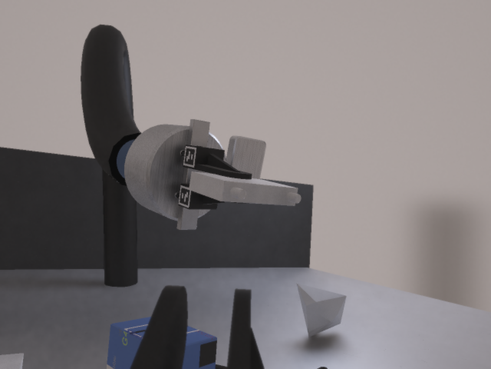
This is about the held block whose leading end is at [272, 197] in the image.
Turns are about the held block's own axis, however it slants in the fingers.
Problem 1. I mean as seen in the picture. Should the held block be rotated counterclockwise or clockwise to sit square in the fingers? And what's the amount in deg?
1 degree counterclockwise
